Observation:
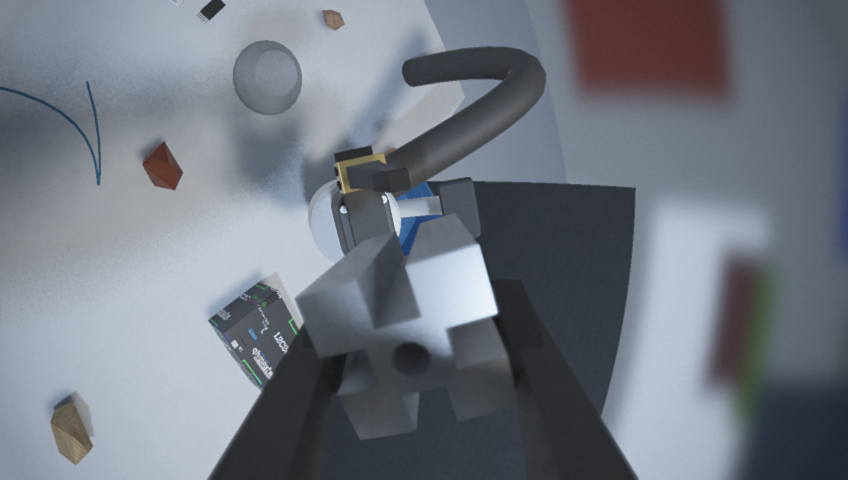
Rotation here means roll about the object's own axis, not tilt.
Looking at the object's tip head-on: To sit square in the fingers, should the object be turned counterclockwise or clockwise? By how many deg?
counterclockwise, 17 degrees
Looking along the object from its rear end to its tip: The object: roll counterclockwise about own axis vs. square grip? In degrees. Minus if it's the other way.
17
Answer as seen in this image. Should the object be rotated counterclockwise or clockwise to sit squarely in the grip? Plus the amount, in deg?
clockwise, 17 degrees
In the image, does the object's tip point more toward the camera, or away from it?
away
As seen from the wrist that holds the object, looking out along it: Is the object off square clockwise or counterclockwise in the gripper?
counterclockwise
